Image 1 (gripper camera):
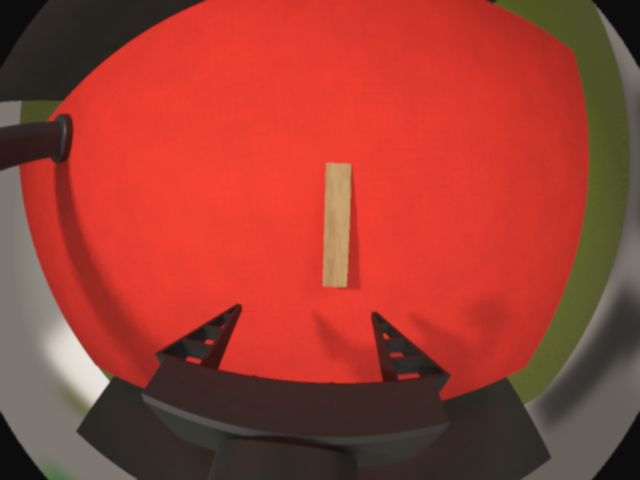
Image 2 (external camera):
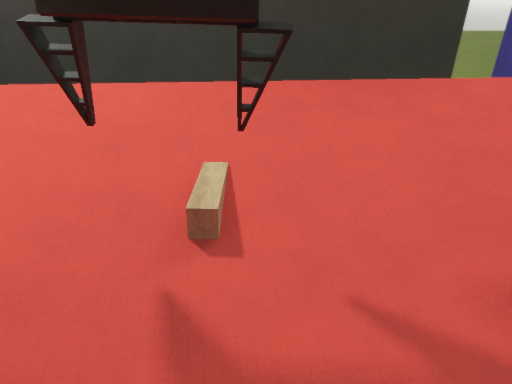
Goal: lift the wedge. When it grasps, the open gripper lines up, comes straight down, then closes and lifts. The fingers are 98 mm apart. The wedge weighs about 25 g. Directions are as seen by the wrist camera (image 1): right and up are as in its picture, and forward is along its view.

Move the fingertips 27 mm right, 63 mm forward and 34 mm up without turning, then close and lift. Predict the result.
It's held firmly, and lifts cleanly.
